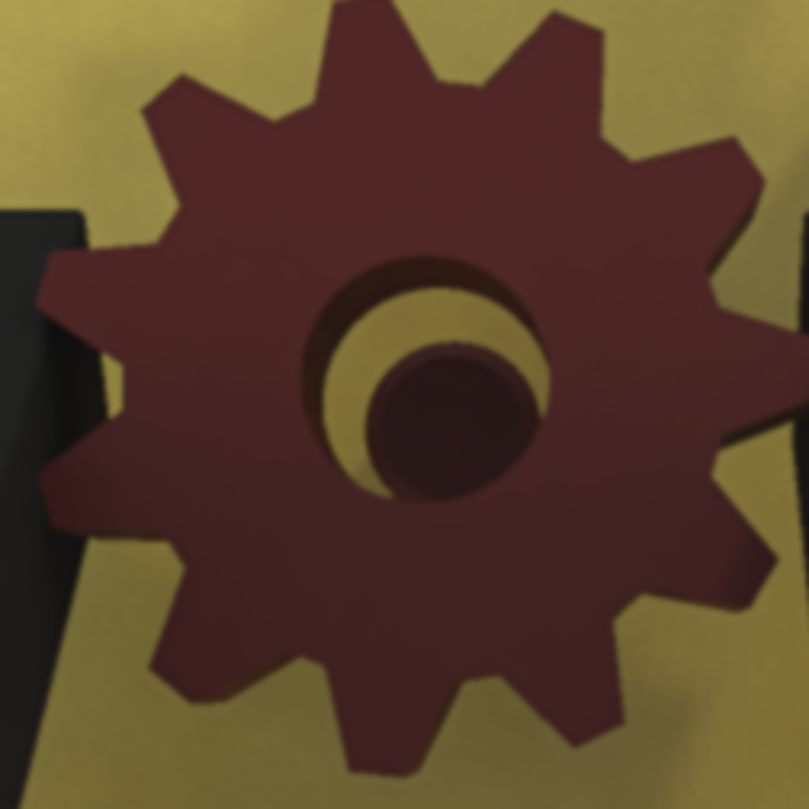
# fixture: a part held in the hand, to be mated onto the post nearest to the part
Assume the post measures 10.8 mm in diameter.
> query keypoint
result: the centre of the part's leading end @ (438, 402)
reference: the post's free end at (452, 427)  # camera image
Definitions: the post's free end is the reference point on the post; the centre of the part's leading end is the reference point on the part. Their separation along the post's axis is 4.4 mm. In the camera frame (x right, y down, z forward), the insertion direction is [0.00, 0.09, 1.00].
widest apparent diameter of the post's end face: 145 px
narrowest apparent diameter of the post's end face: 143 px
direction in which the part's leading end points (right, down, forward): [0.00, 0.09, 1.00]
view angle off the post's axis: 6°
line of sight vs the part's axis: 7°
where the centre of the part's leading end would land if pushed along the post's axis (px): (442, 409)
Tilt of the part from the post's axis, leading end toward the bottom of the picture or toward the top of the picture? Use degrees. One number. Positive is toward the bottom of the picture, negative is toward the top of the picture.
0
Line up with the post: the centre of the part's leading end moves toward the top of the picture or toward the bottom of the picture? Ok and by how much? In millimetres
down, 1 mm
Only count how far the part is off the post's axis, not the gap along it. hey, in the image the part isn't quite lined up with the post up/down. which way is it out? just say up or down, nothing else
up
